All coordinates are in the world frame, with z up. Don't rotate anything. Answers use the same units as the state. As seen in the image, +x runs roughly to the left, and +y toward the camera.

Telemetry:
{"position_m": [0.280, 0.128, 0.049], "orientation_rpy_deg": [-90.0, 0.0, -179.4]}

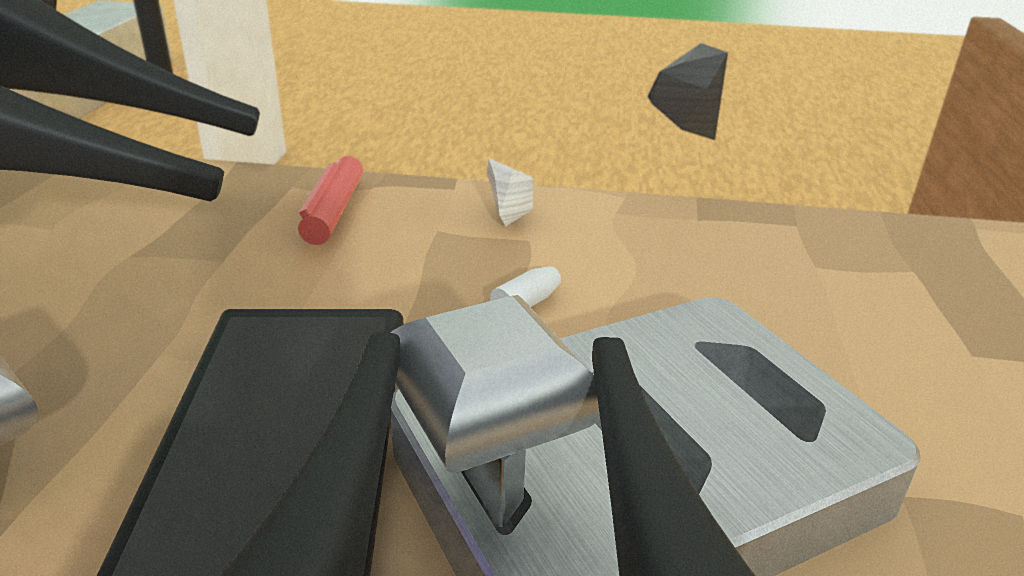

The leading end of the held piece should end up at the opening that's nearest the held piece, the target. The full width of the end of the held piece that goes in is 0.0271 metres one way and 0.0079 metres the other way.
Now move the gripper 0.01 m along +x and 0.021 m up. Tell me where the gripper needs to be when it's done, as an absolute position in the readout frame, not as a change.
[0.290, 0.128, 0.070]
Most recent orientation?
[-90.0, 0.0, -179.4]
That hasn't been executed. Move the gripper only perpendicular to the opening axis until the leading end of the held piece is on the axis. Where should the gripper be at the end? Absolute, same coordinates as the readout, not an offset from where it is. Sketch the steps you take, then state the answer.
Now at [0.280, 0.128, 0.049]
Move by [-0.001, 0.000, 0.000]
x: 0.280 - 0.001 = 0.279
y: 0.128 + 0.000 = 0.128
z: 0.049 + 0.000 = 0.049
=> [0.279, 0.128, 0.049]
